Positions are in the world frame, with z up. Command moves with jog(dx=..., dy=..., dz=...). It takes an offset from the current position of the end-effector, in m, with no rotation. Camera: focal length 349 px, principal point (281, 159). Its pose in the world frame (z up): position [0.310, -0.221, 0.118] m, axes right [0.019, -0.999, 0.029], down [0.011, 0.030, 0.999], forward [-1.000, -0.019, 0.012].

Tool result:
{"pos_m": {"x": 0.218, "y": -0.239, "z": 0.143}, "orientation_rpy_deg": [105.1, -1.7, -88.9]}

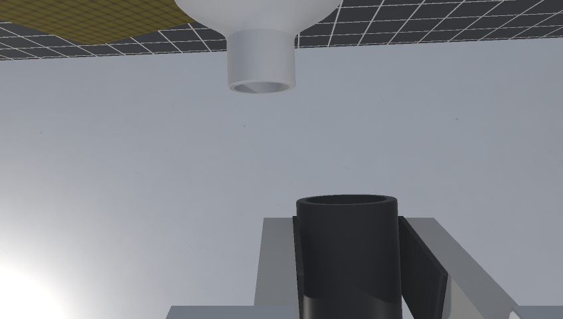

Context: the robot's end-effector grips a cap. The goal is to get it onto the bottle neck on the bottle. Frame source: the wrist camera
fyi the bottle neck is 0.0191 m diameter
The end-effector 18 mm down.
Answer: jog(dx=0.000, dy=0.000, dz=-0.018)
